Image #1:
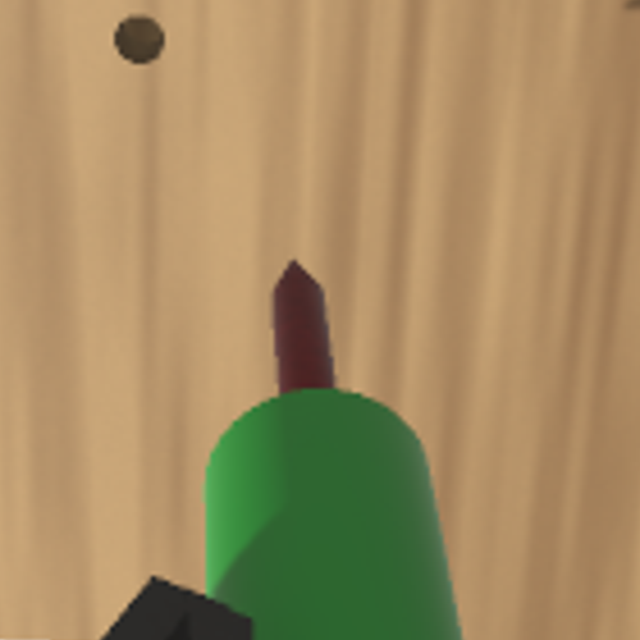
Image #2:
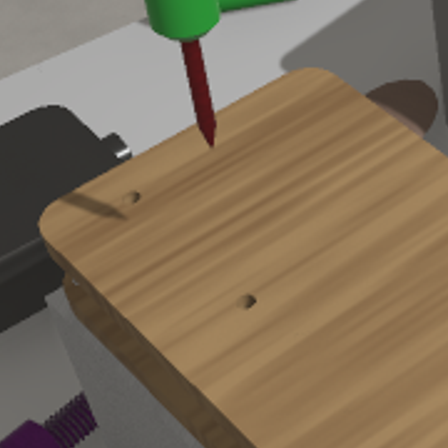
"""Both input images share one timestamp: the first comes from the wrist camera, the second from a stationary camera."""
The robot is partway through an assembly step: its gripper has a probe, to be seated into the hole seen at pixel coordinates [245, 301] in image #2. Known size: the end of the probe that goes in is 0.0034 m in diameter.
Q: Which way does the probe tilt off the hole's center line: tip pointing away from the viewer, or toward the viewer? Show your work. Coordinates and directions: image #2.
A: Tip at (211, 148)
20 mm back along its center line: (192, 54)
If it were straight, that would be at (188, 62)
The difference has a component of 7.0 px away from the viewer
At about 3.4 px/mm, that's 7.0 / 3.4 = 2.1 mm
Its tail end leans asin(2.1 / 20) = 6° that way, so its tip points toward the viewer
Answer: Toward
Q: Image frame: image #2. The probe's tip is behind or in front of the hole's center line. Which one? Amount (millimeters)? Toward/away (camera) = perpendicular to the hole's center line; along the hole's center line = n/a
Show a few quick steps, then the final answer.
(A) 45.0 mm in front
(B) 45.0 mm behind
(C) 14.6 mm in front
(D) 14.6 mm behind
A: Image #2: tip at (211, 148), hole at (245, 301)
Image #1: tip at (293, 262), hole at (139, 39)
Let g be the gap along the axis, d the offset away from image #2's camera, and s the offset to the right in image #2
s ≈ 1.4 mm
In image #2 it looks 29.2 mm out along the axis: 0.71 g + 0.71 d = 29.2
In image #1 it looks 14.3 mm across the axis (right is positive): 0.99 d - 0.11 s = 14.3
Solving: g = 26.5 mm, d = 14.6 mm
Answer: D
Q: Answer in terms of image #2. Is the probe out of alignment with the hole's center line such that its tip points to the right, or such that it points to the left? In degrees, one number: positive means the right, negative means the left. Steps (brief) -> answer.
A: Tip at (211, 148)
20 mm back along its center line: (192, 54)
If it were straight, that would be at (188, 62)
The difference has a component of 5.8 px to the right
At about 5.76 px/mm, that's 5.8 / 5.76 = 1.0 mm
Its tail end leans asin(1.0 / 20) = 3° that way, so its tip points to the left
Answer: -3
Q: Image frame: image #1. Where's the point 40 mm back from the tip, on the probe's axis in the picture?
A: (332, 631)
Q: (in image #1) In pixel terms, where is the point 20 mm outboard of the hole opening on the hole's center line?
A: (112, 118)
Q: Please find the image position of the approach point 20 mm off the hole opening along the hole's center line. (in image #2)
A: (225, 227)
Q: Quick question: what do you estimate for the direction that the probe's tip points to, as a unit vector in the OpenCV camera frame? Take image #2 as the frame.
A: [0.01, 0.76, 0.65]
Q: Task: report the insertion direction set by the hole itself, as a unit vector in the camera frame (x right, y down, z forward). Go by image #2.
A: [0.03, 0.68, 0.73]
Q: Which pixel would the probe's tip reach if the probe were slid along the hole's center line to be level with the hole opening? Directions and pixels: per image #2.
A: (239, 249)
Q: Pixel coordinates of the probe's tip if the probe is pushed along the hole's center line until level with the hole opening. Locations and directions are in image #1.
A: (301, 137)
